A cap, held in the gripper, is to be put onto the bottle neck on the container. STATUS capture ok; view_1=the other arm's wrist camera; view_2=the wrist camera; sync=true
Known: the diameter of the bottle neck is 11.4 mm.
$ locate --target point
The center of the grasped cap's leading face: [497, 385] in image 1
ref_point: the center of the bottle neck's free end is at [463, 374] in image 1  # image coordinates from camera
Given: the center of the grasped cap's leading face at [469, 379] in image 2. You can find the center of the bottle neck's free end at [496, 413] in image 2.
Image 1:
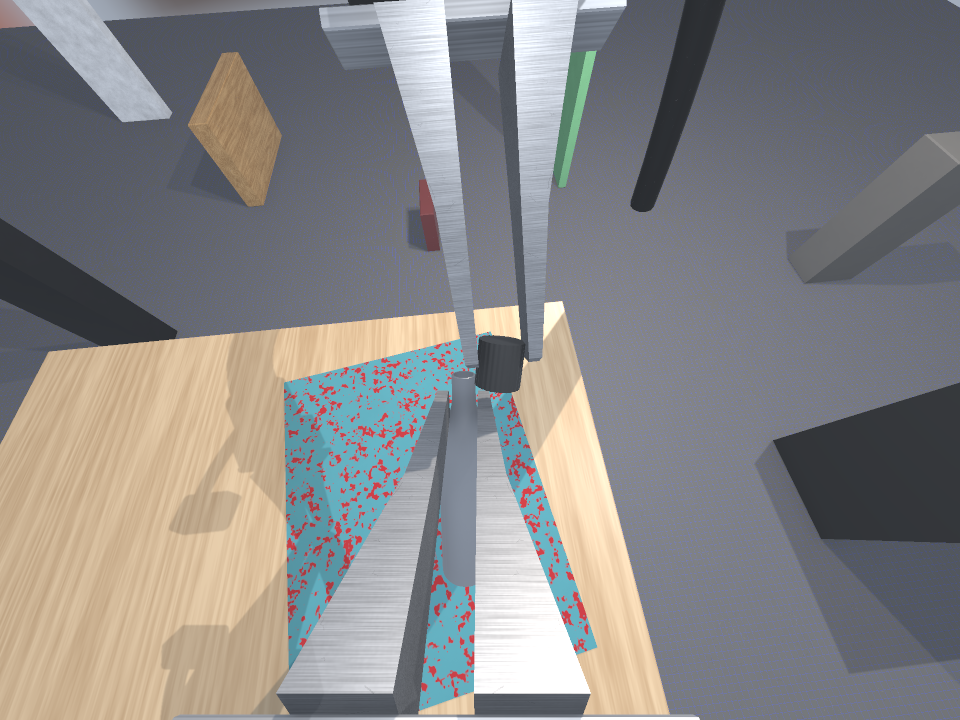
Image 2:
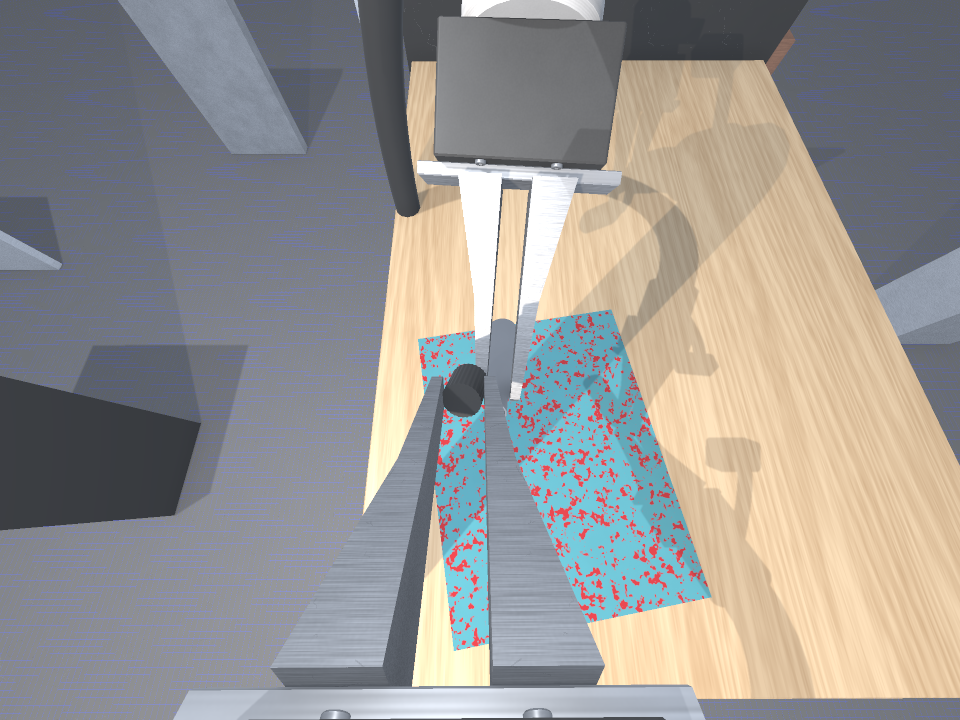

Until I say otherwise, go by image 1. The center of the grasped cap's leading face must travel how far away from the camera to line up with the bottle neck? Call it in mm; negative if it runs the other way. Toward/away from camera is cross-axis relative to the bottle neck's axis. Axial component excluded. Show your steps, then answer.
Image 1: leading end at [497, 385], bottle neck at [463, 374]
Image 2: leading end at [469, 379], bottle neck at [496, 413]
Let g be the gap along the axis, d the offset away from image 1's camera, and s the offset to the right in image 1
s ≈ 14.8 mm
In image 1 it looks -4.6 mm out along the axis: 0.95 g + 0.31 d - 0.02 s = -4.6
In image 2 it looks -15.6 mm out along the axis: 0.58 g + 0.81 d - 0.01 s = -15.6
Solving: g = 2.2 mm, d = -20.7 mm
Answer: 20.7
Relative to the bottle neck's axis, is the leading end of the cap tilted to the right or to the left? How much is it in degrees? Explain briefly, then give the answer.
Leading end at [497, 385]
10 mm back along its center line: [499, 361]
If it were straight, that would be at [497, 361]
The difference has a component of 2.4 px to the right
At about 2.46 px/mm, that's 2.4 / 2.46 = 1.0 mm
Its tail end leans asin(1.0 / 10) = 6° that way, so its leading end points to the left
Answer: 6 degrees left
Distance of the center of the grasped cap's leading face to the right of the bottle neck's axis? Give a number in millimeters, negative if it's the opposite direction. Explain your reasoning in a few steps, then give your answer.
Leading end at [497, 385], bottle neck at [463, 374]
Gap along the axis ≈ 2.1 mm
Pushed straight on, it lands at [497, 389]
Its miss has a component of 33.4 px to the right
Scale that way ≈ 2.25 px/mm
Offset = 33.4 / 2.25 = 14.8 mm
Answer: 14.8
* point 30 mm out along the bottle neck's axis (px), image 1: [462, 310]
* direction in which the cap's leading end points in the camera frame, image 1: [-0.10, 0.96, 0.25]
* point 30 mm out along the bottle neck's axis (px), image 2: [493, 451]
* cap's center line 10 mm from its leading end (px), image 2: [465, 390]
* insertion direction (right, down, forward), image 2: [0.09, -0.45, 0.89]
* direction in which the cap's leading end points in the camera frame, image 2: [0.19, -0.45, 0.87]
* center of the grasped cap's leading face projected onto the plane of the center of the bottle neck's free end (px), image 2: [470, 377]
